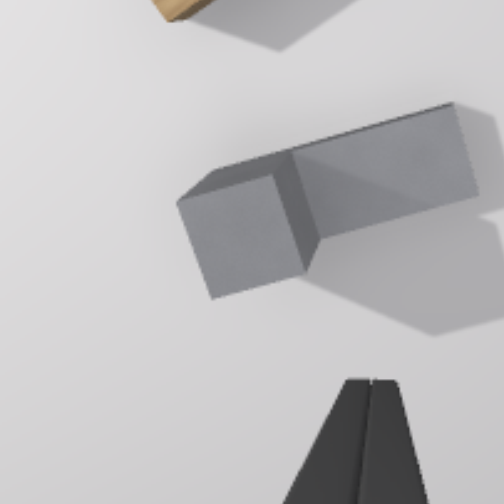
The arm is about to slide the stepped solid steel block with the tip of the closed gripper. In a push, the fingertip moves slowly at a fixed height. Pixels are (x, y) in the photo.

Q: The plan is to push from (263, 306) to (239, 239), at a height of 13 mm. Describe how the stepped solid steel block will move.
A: It slides, and turns clockwise by about 15° (seen from above).

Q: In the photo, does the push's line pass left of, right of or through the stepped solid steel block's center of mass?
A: Left of it

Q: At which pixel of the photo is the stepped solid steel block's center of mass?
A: (293, 204)

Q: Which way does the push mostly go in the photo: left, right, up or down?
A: up
